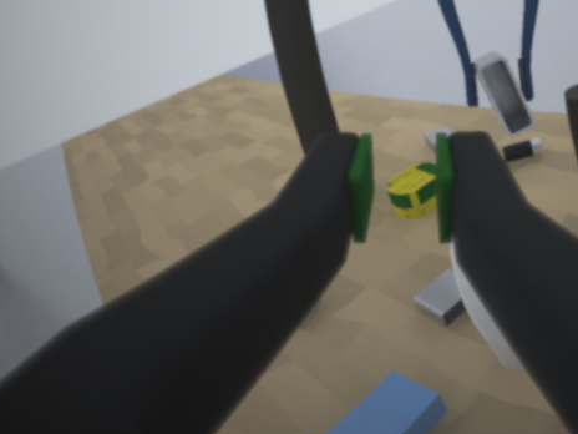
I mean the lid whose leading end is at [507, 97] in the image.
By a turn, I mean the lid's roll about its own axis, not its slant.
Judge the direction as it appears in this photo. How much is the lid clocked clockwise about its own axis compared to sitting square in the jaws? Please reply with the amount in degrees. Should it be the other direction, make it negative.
-21
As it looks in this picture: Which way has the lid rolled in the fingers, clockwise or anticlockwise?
Anticlockwise
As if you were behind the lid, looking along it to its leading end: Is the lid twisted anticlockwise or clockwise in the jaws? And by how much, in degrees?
21° clockwise
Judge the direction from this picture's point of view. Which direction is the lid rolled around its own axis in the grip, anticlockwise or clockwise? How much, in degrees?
21° anticlockwise
